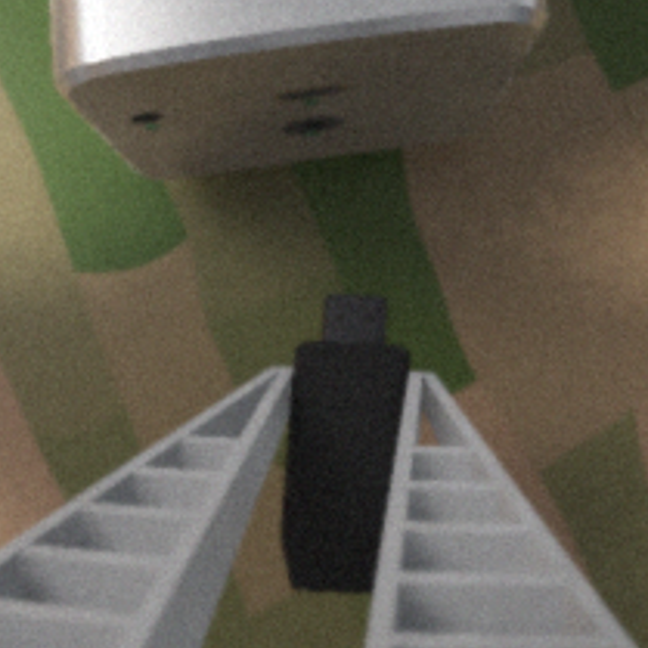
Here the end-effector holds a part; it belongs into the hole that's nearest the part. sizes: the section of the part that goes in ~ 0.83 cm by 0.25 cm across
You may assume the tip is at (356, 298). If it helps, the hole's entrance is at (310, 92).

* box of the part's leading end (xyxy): [324, 293, 387, 302]
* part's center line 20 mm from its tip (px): (346, 448)
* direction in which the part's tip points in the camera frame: [0.02, -0.92, 0.40]
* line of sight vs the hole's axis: 74°
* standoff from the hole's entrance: 2.91 cm
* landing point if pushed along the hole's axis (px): (325, 83)
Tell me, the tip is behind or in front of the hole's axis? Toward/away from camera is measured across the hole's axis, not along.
in front
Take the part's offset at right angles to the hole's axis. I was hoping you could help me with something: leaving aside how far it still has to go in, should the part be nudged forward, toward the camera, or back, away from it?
back
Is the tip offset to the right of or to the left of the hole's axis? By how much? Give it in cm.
right, 0.21 cm
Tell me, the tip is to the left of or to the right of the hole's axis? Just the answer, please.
right
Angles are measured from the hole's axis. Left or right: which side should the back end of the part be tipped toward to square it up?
Right
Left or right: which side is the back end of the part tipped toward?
Left
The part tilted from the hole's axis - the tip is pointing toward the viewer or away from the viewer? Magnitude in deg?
away, 20°
